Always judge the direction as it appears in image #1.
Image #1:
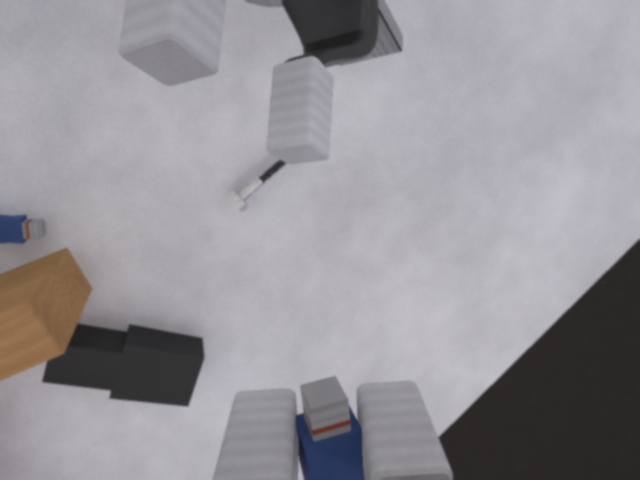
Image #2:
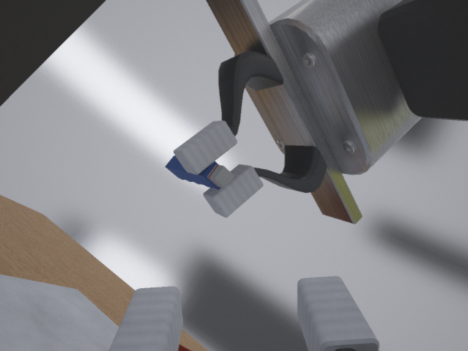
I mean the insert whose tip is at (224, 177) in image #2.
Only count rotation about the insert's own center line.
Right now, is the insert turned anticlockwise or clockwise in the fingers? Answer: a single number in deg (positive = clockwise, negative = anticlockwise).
-15
